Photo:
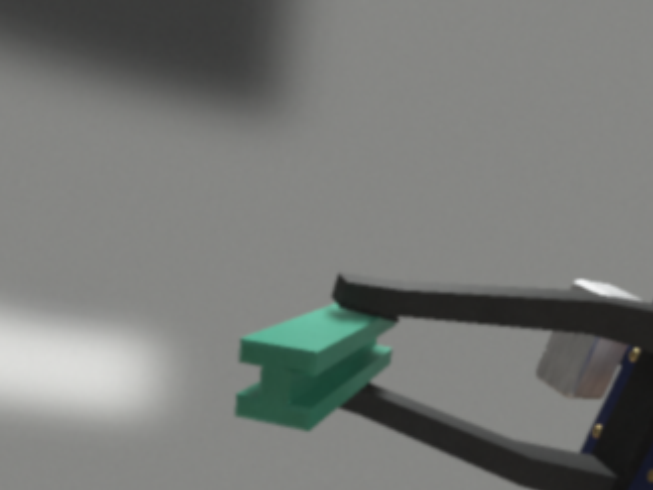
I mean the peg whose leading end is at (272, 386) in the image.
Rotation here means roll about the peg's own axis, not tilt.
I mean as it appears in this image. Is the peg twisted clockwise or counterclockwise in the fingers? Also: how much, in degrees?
11° counterclockwise
